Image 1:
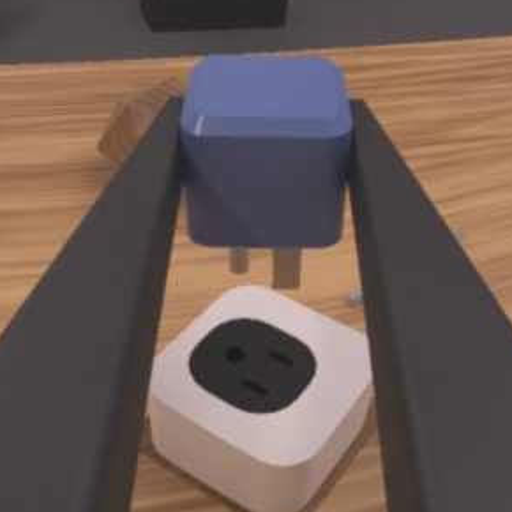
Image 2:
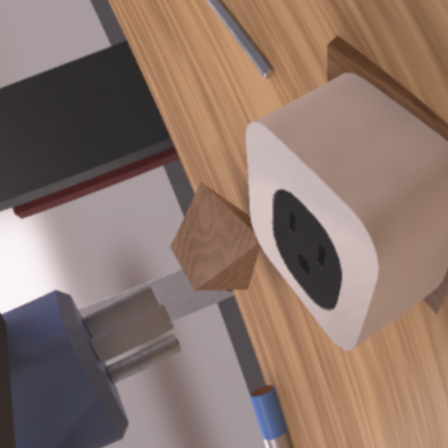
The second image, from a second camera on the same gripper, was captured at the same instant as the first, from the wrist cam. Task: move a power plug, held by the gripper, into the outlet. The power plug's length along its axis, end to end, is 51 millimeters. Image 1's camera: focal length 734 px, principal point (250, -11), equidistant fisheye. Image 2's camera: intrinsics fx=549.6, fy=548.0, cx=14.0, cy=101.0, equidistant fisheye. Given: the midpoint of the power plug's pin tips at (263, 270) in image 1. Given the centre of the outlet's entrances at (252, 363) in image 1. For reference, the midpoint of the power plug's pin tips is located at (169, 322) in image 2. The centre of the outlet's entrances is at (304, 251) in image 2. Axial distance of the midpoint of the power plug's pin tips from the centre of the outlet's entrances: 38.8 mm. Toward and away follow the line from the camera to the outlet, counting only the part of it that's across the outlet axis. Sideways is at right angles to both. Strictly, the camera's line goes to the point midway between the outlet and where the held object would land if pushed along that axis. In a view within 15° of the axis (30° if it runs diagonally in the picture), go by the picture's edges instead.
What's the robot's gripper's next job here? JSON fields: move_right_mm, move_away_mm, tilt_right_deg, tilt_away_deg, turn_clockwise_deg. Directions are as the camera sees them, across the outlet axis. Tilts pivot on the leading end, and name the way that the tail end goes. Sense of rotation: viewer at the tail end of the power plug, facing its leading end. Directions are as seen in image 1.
{"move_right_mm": -1.0, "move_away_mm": 1.0, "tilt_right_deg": 2, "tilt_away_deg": -2, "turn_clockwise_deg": 33}
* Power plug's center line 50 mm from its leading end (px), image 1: (266, 90)
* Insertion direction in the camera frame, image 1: [-0.04, 0.92, 0.39]
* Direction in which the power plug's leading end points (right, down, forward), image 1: [0.00, 0.93, 0.37]
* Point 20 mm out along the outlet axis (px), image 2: (237, 289)
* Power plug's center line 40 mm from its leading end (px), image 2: (15, 393)
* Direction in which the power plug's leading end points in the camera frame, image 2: [0.90, -0.44, 0.00]
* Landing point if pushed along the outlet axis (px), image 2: (305, 249)
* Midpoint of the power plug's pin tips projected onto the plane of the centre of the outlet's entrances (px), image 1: (256, 366)
